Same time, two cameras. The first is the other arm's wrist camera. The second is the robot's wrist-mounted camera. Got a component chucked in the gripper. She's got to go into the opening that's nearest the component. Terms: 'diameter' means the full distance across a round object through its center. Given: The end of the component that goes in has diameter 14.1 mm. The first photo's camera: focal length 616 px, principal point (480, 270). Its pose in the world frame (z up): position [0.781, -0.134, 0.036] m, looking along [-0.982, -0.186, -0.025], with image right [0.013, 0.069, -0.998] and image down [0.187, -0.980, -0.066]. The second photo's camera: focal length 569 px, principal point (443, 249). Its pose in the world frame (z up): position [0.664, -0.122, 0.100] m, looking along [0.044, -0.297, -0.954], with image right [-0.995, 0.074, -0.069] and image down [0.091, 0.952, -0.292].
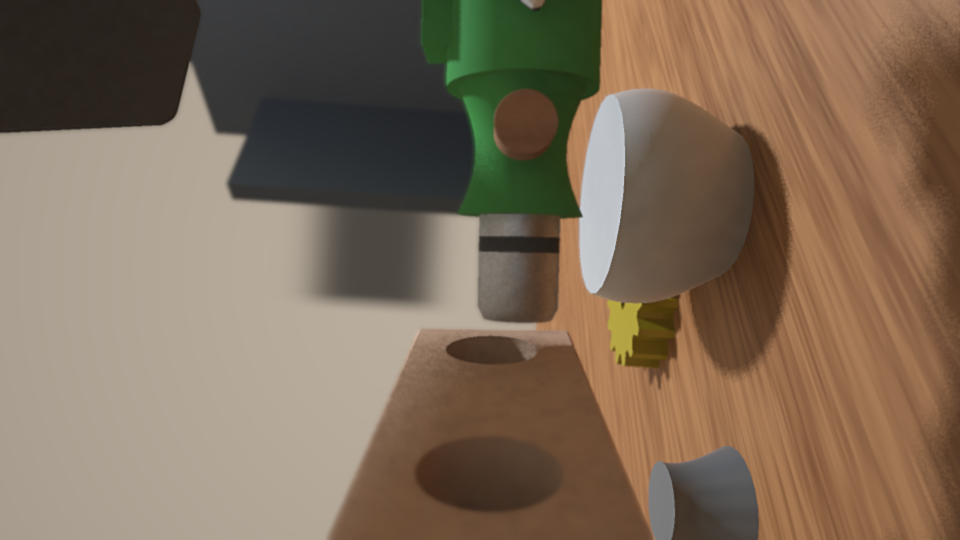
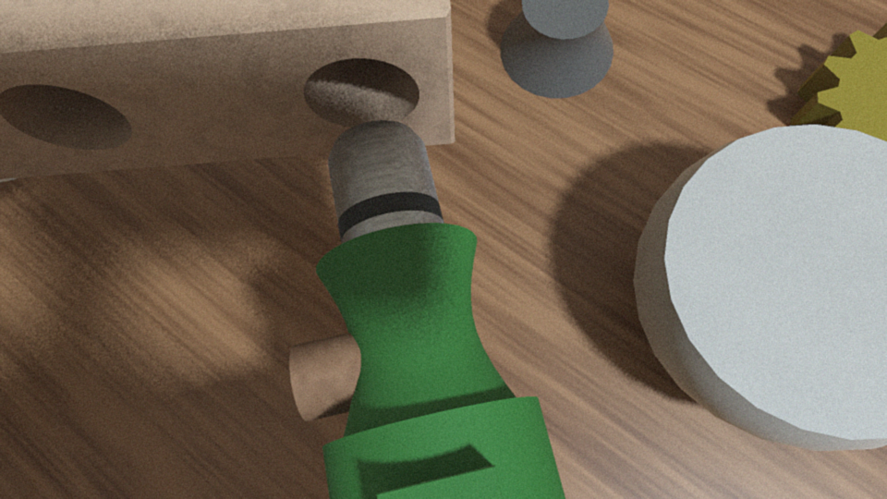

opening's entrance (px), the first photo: (491, 349)
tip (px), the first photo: (517, 319)
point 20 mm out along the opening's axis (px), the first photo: (493, 235)
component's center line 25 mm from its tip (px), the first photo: (520, 175)
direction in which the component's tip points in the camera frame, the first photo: [-0.02, 1.00, 0.04]
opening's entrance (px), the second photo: (362, 96)
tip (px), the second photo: (374, 144)
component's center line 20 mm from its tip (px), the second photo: (401, 273)
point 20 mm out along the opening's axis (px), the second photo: (365, 227)
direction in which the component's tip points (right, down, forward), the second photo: [-0.22, -0.91, 0.34]
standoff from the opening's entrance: 5.3 mm
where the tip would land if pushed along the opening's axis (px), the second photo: (373, 114)
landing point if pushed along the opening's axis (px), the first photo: (516, 347)
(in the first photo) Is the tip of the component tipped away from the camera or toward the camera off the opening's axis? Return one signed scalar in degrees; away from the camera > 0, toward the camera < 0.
-9
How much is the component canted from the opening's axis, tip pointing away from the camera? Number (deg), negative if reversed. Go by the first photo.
-9
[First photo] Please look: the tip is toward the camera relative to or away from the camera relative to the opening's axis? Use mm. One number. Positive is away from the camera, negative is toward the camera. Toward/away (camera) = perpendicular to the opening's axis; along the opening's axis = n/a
1.0
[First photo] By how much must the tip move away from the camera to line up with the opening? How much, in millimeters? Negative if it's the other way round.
-1.0
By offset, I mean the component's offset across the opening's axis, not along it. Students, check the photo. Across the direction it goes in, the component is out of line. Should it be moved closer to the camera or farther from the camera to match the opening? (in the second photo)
Closer
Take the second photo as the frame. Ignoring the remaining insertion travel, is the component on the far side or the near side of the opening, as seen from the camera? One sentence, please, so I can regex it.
It is on the far side.
